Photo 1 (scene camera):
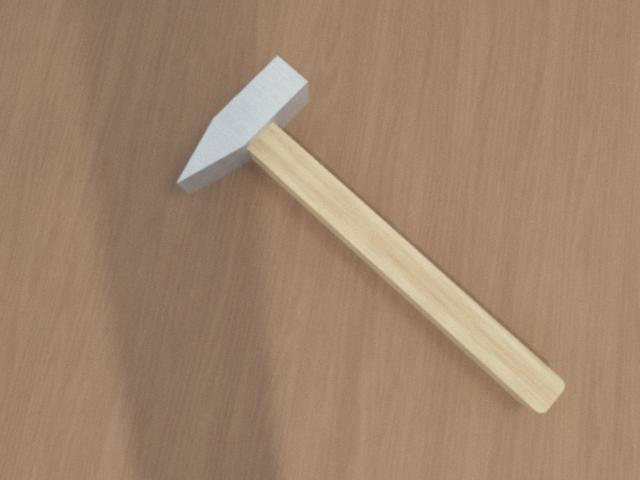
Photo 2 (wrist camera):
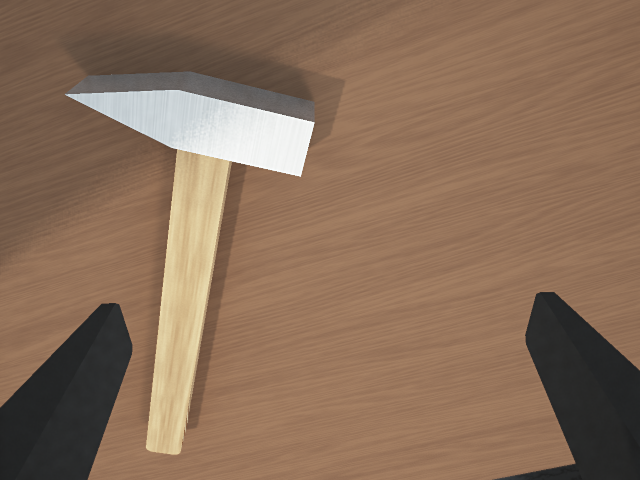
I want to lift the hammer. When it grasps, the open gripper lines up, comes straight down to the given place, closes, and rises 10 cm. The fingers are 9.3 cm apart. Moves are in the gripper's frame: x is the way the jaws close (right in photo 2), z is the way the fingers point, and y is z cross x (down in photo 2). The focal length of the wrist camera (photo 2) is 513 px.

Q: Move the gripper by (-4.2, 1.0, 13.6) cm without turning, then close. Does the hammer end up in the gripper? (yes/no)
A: yes

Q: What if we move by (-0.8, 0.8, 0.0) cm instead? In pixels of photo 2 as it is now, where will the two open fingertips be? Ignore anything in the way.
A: (101, 349) and (491, 339)

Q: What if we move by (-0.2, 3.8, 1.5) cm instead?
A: (166, 383) and (480, 376)
